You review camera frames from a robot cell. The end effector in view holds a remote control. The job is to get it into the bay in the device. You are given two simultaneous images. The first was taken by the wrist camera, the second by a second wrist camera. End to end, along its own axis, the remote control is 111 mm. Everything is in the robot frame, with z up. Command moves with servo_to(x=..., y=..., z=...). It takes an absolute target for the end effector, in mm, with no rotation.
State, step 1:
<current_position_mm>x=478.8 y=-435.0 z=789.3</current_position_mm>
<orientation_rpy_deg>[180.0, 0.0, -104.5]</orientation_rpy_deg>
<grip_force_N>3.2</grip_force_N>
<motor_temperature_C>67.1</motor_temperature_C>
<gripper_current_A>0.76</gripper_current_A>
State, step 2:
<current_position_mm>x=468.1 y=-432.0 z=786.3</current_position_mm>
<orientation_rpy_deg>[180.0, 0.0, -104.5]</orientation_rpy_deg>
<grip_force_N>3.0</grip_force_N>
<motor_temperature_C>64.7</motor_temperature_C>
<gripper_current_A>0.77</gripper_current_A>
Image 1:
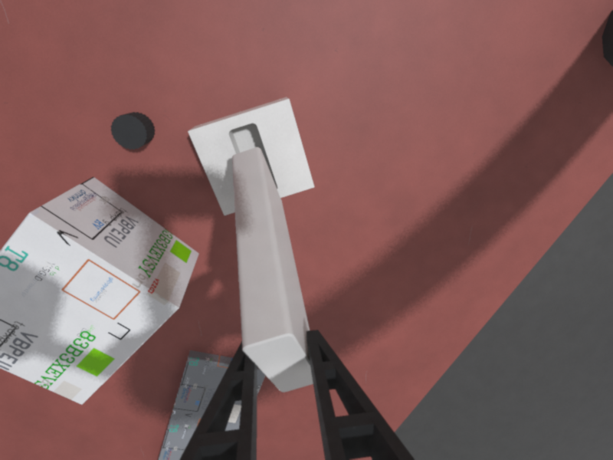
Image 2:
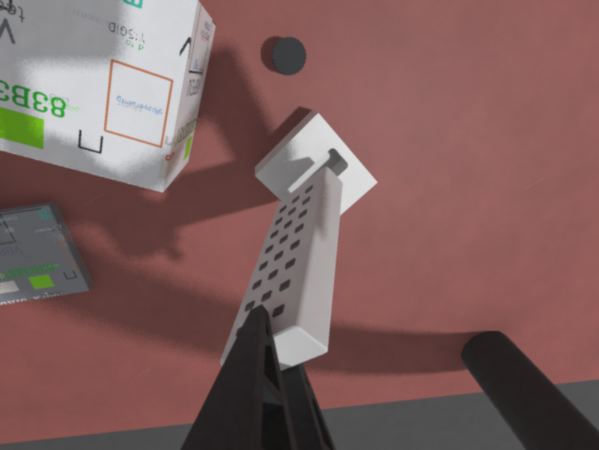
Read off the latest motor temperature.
64.7 C

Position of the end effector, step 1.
x=478.8 y=-435.0 z=789.3

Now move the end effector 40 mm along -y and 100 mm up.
servo_to(x=468.1, y=-472.0, z=886.3)
